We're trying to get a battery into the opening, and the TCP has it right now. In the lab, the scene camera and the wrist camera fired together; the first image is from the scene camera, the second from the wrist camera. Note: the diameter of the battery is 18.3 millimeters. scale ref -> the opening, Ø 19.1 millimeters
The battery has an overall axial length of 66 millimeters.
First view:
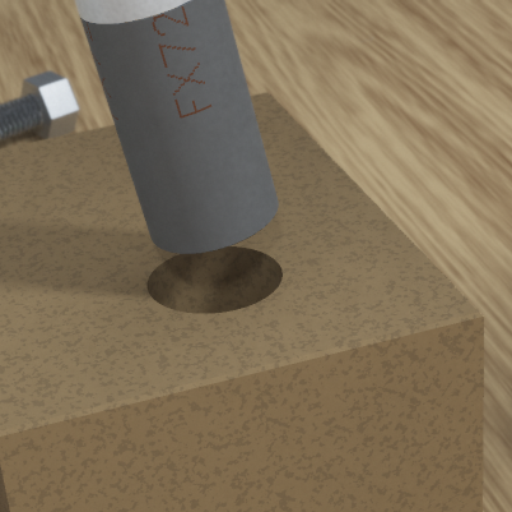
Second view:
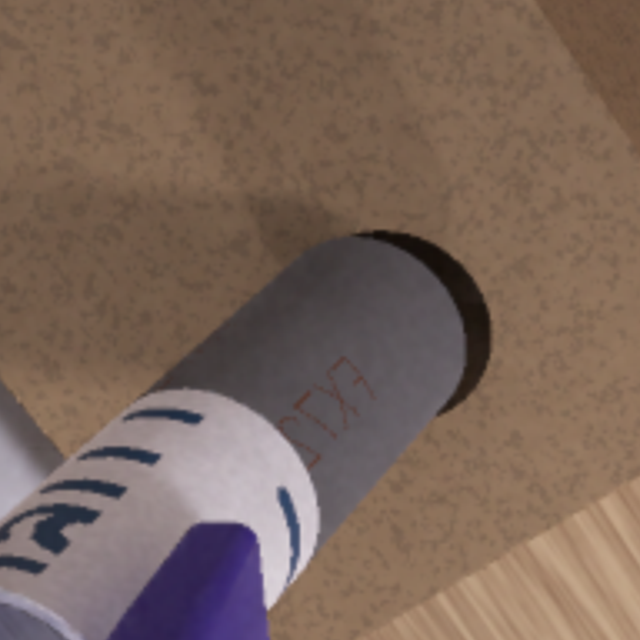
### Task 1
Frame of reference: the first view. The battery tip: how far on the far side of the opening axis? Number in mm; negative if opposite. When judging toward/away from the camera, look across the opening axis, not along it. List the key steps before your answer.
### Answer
The first view: tip at x=214, y=220, opening at x=214, y=278
The second view: tip at x=371, y=331, opening at x=391, y=328
Let g be the gap along the axis, d the offset away from the first view's camera, and s the offset to the right in the first view
s ≈ 0.8 mm
In the first view it looks 7.9 mm out along the axis: 0.87 g + 0.48 d = 7.9
In the second view it looks -1.4 mm across the axis (right is positive): -0.8 d + 0.6 s = -1.4
Solving: g = 7.8 mm, d = 2.3 mm
So: 2.3
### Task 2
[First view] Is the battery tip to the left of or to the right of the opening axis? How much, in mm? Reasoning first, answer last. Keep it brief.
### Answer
Tip at x=214, y=220, opening at x=214, y=278
Gap along the axis ≈ 7.7 mm
Pushed straight in, it lands at x=219, y=270
Its miss has a component of 6.0 px to the right
Scale that way ≈ 7.12 px/mm
Offset = 6.0 / 7.12 = 0.8 mm
So: 0.8 mm right
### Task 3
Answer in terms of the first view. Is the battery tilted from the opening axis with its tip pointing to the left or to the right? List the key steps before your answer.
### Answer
Tip at x=214, y=220
30 mm back along its center line: x=155, y=18
If it were straight, that would be at x=194, y=10
The difference has a component of 39.3 px to the left
At about 7.83 px/mm, that's 39.3 / 7.83 = 5.0 mm
Its back end leans asin(5.0 / 30) = 10° that way, so its tip points to the right
So: right
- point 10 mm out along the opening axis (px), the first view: x=208, y=214
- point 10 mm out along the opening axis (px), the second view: x=367, y=366
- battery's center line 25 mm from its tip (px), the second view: x=254, y=450
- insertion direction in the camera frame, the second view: [0.08, -0.46, 0.88]
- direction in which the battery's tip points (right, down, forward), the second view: [0.24, -0.50, 0.84]
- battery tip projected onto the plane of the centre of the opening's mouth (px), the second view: x=390, y=303
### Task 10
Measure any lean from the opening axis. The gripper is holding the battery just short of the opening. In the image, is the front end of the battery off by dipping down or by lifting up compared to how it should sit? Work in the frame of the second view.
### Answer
up
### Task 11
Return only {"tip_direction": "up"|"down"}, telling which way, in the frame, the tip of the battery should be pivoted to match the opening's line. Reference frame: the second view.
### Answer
{"tip_direction": "down"}
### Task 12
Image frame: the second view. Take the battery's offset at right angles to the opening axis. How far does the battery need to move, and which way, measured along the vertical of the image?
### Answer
2.5 mm toward the bottom
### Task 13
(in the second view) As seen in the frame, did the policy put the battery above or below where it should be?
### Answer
Above
